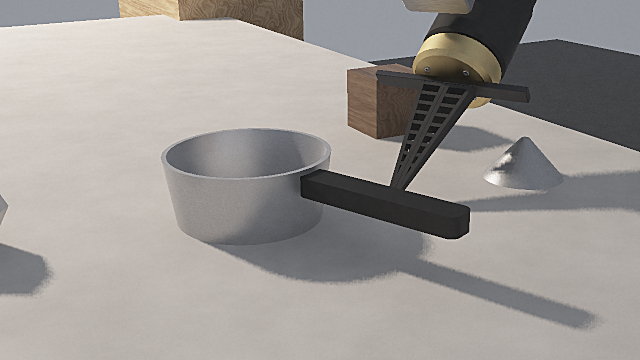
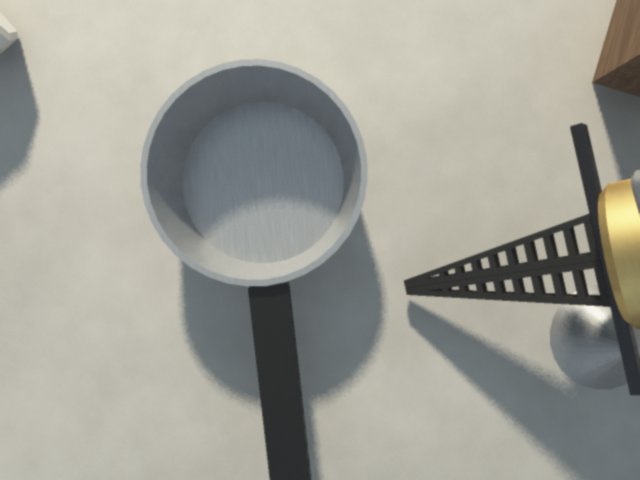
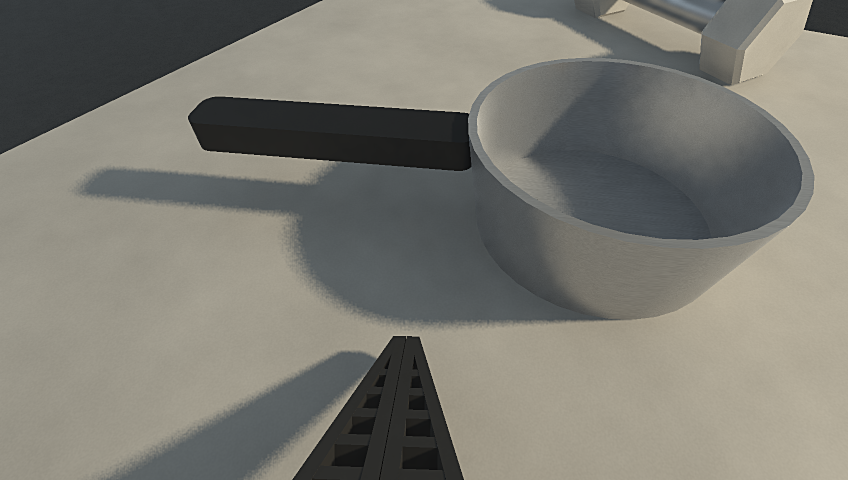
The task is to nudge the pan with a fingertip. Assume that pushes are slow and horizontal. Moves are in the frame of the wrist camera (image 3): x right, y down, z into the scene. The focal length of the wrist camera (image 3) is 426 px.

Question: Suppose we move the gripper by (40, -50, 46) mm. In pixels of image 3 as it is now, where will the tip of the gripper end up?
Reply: (500, 206)

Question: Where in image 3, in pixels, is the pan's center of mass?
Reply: (580, 188)

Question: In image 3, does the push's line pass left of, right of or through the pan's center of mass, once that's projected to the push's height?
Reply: Left of it

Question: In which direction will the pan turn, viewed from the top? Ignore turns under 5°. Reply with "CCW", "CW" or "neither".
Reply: CW

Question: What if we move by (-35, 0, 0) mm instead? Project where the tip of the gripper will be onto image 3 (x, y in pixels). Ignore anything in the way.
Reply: (305, 343)

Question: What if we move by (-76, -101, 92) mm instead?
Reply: (277, 123)

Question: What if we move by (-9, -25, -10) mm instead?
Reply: (375, 271)

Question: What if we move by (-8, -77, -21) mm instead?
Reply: (377, 100)
